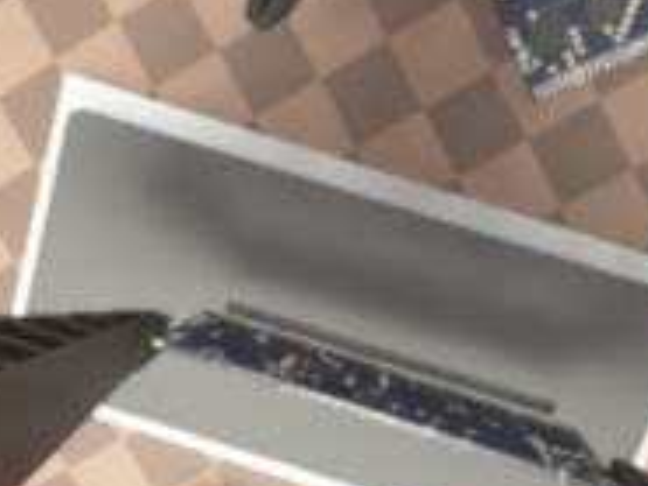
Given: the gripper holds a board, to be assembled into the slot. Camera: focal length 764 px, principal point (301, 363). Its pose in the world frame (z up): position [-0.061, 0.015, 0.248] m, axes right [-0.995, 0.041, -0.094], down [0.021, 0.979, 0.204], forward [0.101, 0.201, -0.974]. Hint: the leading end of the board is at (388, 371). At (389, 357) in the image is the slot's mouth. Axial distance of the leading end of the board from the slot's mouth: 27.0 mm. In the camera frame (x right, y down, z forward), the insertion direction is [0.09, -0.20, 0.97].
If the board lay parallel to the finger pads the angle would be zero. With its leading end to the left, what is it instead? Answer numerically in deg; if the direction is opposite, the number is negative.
-2
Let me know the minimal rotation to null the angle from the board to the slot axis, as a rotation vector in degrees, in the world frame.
[0, -2, 0]
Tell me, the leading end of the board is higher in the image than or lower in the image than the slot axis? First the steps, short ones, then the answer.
Leading end at (388, 371), slot at (389, 357)
Gap along the axis ≈ 27.0 mm
Pushed straight in, it lands at (386, 349)
Its miss has a component of 7.5 px toward the top of the picture
Scale that way ≈ 3.74 px/mm
Offset = 7.5 / 3.74 = 2.0 mm
So: higher
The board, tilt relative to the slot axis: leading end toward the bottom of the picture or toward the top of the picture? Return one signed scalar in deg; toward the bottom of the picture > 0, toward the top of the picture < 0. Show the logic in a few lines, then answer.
Leading end at (388, 371)
30 mm back along its center line: (385, 405)
If it were straight, that would be at (390, 405)
The difference has a component of 0.0 px toward the bottom of the picture
At about 5.1 px/mm, that's 0.0 / 5.1 = 0.0 mm
Its tail end leans asin(0.0 / 30) = 0° that way
So: 0
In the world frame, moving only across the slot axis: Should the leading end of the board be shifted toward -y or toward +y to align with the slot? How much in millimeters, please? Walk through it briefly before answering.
Move to the right ≈ 0.8 mm, along [-1.00, 0.04, 0.00]
Move toward the bottom of the picture ≈ 2.0 mm, along [0.04, 1.00, 0.00]
y: 0.8 × 0.04 + 2.0 × 1.0 = 2.0 mm
So: +y, 2.0 mm
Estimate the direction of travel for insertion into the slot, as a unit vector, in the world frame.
[0.00, 0.00, -1.00]
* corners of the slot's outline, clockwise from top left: (230, 299), (554, 402), (549, 415), (226, 312)
